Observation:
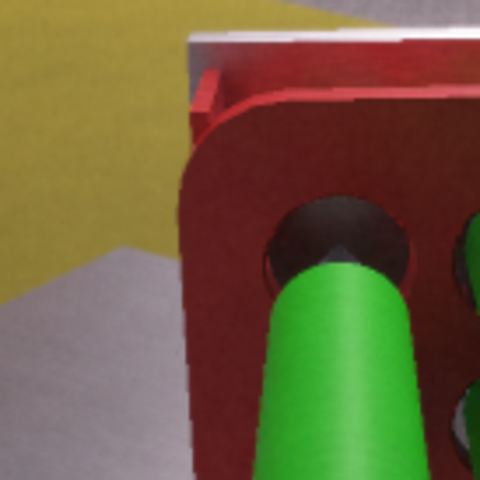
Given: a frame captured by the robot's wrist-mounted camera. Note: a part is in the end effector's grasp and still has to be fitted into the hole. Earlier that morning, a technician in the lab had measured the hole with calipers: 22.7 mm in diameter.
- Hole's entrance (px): x=339, y=266
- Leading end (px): x=339, y=250
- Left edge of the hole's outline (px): x=266, y=267
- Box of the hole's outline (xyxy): [267, 198, 411, 331]
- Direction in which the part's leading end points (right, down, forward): [-0.06, -0.29, 0.95]
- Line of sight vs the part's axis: 22°
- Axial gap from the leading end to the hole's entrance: 1.9 mm
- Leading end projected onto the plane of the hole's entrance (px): x=339, y=246
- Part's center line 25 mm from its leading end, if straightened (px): x=339, y=322
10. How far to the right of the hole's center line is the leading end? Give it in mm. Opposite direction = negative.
-0.1
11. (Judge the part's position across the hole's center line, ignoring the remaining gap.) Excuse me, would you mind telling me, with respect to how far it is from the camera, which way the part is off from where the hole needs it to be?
Too near the camera
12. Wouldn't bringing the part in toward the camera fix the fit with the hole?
No
